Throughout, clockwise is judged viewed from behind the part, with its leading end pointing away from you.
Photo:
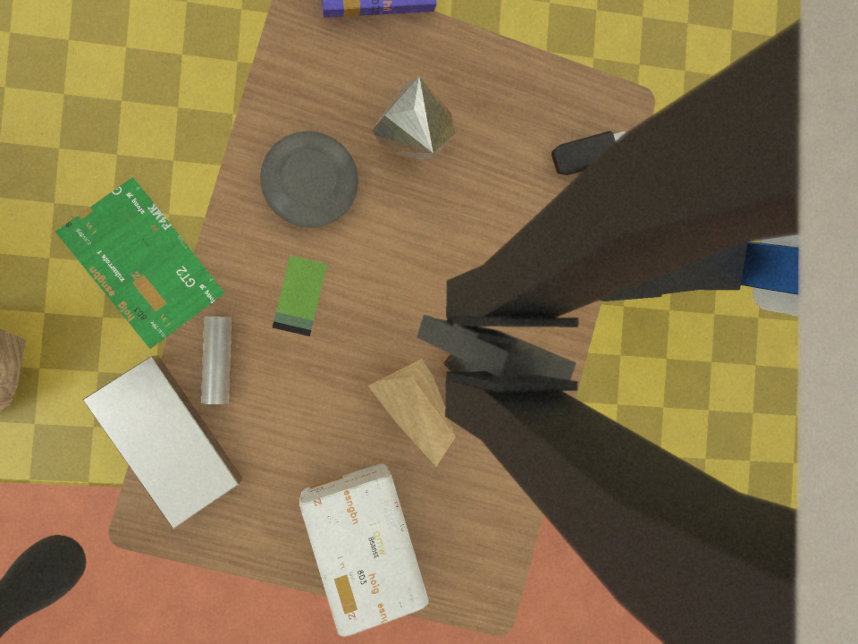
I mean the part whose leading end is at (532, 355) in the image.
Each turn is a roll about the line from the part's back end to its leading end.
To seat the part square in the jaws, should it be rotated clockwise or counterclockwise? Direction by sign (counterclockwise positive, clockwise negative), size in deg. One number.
17

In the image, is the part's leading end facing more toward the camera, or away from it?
Away

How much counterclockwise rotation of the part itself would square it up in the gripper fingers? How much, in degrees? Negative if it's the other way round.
17
